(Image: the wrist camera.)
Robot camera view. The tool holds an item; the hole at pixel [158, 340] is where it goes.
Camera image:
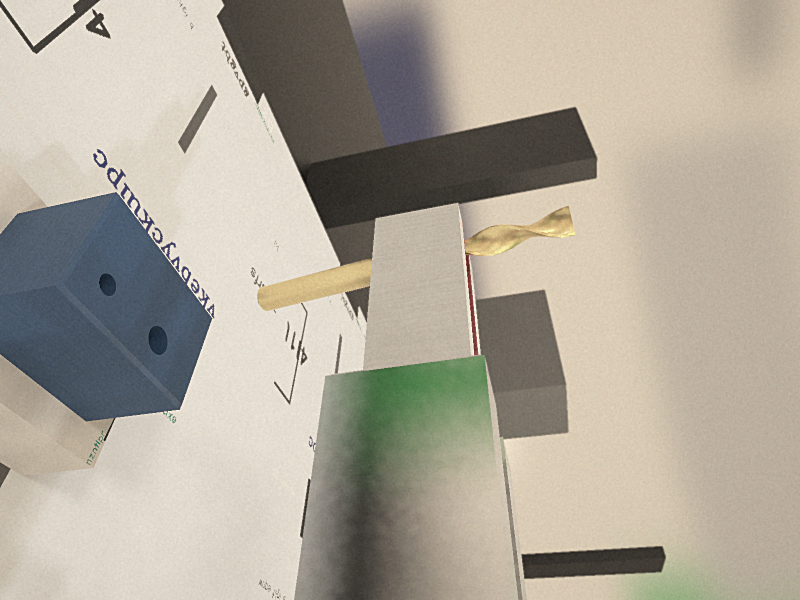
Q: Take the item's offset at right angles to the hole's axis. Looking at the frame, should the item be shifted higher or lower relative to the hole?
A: Lower
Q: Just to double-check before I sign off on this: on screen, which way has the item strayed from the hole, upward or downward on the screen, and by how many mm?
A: Upward, 7.4 mm
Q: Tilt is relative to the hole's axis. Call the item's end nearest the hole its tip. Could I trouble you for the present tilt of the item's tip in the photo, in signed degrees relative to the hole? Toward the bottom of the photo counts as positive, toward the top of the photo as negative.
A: +4°
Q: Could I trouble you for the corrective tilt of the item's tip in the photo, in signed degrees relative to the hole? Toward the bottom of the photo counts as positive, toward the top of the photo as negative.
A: -4°
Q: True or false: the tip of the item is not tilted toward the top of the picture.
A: True
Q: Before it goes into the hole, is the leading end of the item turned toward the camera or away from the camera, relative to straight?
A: away
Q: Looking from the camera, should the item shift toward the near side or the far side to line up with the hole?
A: Near side
